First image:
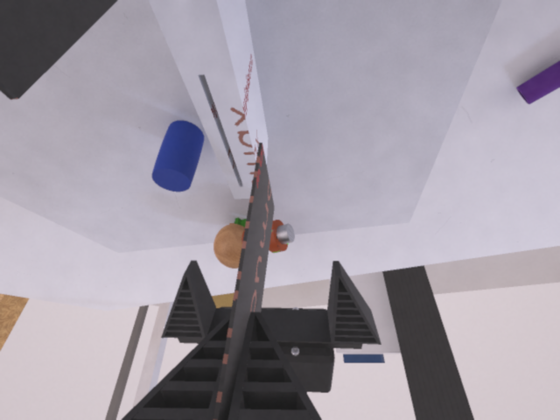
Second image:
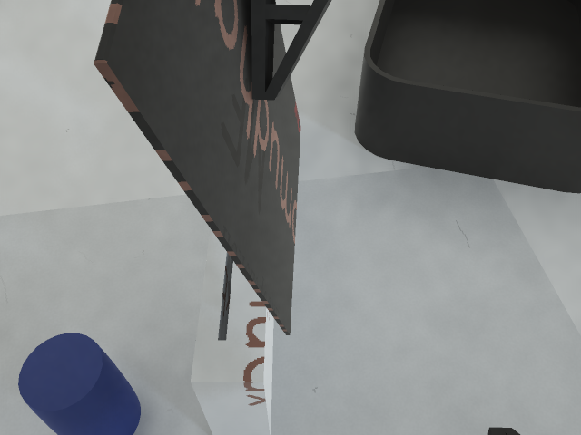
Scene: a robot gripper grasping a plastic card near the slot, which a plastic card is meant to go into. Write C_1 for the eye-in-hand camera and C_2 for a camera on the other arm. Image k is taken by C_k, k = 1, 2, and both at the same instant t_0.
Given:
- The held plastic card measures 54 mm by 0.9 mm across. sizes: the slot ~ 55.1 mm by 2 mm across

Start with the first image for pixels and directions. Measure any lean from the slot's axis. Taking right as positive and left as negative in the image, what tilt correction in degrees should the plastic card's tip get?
-3°

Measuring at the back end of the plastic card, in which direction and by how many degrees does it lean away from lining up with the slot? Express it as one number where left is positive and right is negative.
+3°

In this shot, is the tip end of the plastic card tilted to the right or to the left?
It's tilted to the right.

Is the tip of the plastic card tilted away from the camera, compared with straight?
No

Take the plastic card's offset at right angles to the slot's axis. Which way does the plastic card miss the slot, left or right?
right

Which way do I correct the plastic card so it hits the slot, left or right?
left

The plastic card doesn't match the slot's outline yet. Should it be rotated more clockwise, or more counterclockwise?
It should be rotated more counterclockwise.
